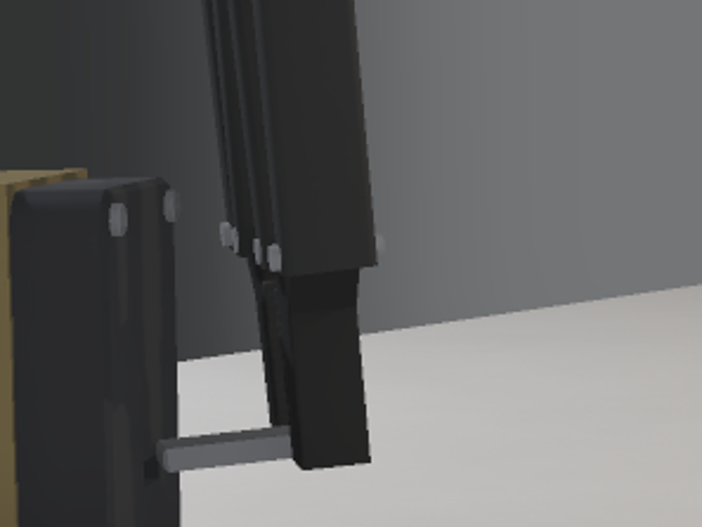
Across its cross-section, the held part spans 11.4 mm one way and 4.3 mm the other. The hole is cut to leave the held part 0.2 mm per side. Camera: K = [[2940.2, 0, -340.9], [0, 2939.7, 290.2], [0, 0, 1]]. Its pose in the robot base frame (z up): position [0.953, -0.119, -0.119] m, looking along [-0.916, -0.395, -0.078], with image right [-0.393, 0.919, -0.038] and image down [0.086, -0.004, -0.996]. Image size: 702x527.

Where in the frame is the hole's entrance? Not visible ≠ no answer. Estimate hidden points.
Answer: (151, 470)
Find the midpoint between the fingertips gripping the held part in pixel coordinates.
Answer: (320, 452)
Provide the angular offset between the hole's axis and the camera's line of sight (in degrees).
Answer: 76°
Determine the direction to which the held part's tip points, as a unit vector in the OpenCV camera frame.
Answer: [-0.99, 0.12, 0.05]
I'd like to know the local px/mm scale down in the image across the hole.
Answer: 5.5
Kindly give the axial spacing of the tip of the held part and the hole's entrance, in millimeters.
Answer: 2 mm
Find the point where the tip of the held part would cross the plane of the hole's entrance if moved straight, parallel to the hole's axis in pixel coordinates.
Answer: (148, 456)
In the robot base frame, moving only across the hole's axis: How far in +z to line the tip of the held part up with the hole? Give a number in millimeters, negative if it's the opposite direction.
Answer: -3
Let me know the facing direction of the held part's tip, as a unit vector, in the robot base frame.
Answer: [0.35, -0.93, -0.08]
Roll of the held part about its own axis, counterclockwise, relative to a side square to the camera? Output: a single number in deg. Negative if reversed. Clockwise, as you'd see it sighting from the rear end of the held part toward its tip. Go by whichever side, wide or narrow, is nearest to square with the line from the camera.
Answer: 9
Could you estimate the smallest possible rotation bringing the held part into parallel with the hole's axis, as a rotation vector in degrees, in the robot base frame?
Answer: [-5, 0, -21]
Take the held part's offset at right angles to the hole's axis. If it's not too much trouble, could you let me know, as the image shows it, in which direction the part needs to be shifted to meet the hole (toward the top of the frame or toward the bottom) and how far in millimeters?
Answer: Toward the bottom of the frame, 2 mm
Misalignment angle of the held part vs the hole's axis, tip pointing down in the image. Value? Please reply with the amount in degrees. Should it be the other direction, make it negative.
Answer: 8
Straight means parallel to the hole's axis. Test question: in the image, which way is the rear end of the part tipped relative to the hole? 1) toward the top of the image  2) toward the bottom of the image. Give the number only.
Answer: 1
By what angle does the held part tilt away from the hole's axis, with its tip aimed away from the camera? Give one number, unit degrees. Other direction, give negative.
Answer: -20
